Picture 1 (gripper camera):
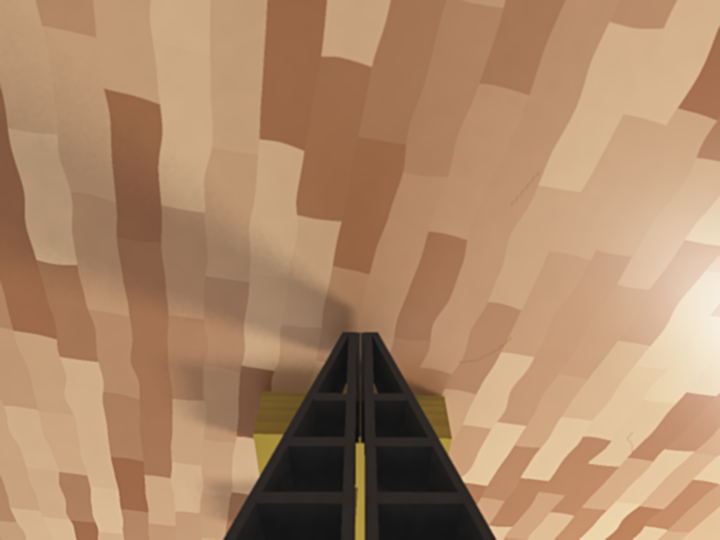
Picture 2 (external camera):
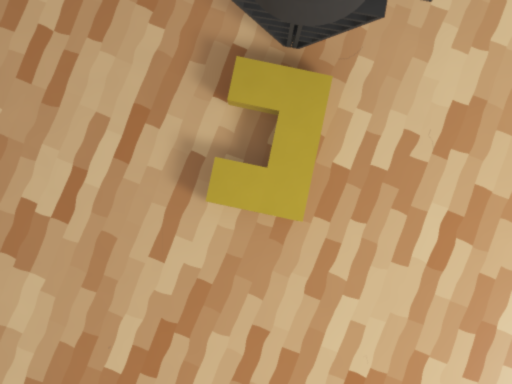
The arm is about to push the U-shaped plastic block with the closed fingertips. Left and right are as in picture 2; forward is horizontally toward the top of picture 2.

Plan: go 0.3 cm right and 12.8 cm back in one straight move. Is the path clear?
No.
